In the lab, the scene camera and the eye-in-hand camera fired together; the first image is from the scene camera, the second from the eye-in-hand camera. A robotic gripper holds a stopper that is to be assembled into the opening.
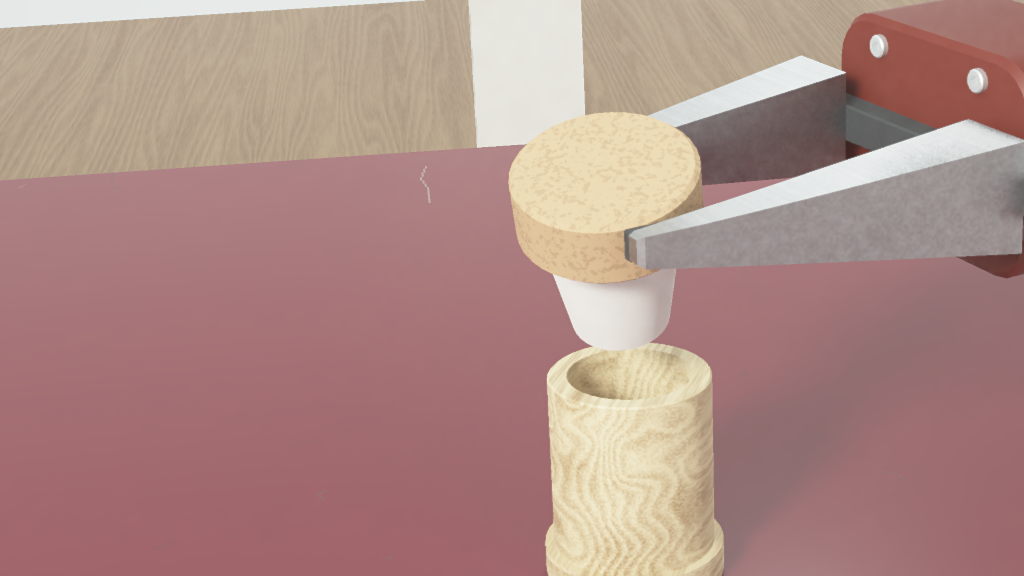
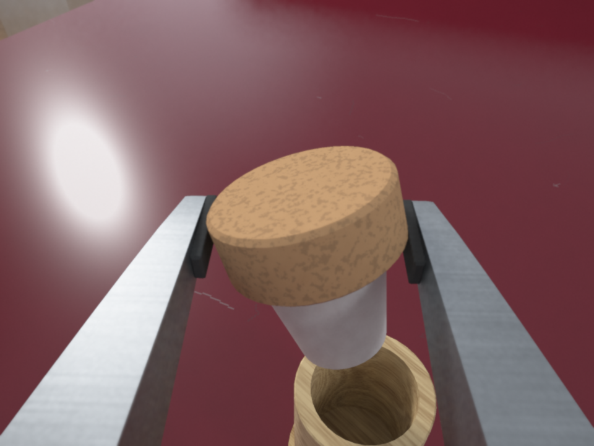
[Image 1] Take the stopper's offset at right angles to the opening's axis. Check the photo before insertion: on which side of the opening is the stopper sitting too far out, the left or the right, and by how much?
The left, 1.4 mm

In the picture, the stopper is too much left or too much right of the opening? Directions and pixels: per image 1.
Too much left

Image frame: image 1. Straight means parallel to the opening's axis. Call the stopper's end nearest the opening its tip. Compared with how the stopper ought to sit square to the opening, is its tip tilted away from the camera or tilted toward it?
Away from the camera

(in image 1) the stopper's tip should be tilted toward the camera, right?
yes

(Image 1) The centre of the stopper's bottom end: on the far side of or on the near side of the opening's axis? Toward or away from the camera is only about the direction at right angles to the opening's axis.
Near side

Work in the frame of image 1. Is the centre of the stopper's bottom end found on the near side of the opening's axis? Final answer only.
Yes

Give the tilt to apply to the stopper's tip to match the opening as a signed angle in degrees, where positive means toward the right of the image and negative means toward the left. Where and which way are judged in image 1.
-3.5°

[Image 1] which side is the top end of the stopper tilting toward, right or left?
left
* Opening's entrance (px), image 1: (629, 373)
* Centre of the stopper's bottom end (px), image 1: (621, 317)
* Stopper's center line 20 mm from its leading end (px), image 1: (612, 243)
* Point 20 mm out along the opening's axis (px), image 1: (626, 286)
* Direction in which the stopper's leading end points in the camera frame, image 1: [0.12, 0.75, 0.65]
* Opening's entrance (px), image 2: (364, 389)
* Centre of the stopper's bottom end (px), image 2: (342, 334)
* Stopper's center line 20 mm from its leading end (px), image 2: (322, 266)
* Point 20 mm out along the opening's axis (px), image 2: (373, 345)
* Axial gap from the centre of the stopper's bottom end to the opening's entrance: 16.3 mm
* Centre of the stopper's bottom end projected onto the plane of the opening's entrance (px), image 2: (338, 370)
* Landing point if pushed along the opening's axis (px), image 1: (623, 388)

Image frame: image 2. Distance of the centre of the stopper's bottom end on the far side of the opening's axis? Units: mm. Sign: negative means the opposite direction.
3.4
